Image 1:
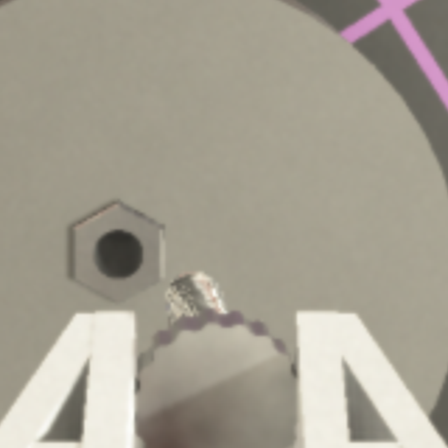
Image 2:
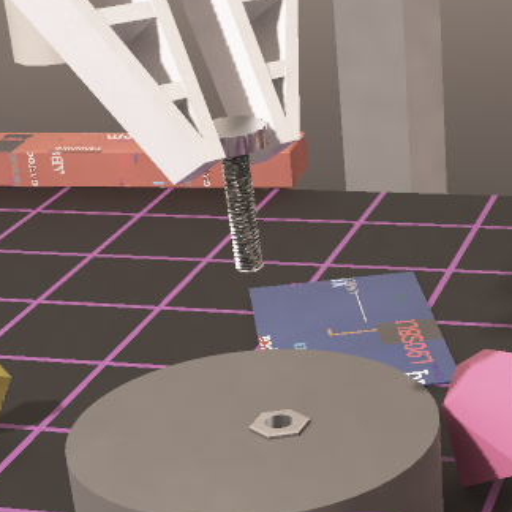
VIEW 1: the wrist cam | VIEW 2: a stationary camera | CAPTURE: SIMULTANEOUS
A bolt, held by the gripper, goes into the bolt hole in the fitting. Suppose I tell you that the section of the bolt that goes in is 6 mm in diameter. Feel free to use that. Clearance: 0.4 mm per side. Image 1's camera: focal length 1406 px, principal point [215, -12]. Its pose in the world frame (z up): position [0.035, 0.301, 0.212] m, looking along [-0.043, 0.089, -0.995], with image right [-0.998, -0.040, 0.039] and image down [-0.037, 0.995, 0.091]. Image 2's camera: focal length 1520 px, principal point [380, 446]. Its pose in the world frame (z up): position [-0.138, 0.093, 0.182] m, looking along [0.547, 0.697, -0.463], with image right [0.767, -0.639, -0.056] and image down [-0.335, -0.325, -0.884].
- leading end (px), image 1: [193, 297]
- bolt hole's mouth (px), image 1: [118, 254]
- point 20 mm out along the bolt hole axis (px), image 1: [113, 300]
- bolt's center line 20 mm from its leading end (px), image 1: [208, 363]
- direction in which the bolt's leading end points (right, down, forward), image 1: [-0.08, -0.08, 0.99]
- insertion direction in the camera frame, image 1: [-0.04, -0.09, 1.00]
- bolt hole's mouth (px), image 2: [279, 421]
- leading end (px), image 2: [249, 267]
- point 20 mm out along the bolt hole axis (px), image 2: [271, 342]
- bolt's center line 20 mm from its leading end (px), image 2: [237, 177]
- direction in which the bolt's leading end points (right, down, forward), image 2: [0.08, 0.86, 0.50]
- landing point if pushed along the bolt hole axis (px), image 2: [267, 445]
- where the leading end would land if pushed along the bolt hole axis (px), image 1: [186, 200]

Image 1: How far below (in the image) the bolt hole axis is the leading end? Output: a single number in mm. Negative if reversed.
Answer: -7.3

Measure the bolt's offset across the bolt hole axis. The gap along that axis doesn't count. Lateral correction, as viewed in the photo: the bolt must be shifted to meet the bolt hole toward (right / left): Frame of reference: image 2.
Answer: Right

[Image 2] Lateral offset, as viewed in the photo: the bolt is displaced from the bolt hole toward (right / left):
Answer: Left
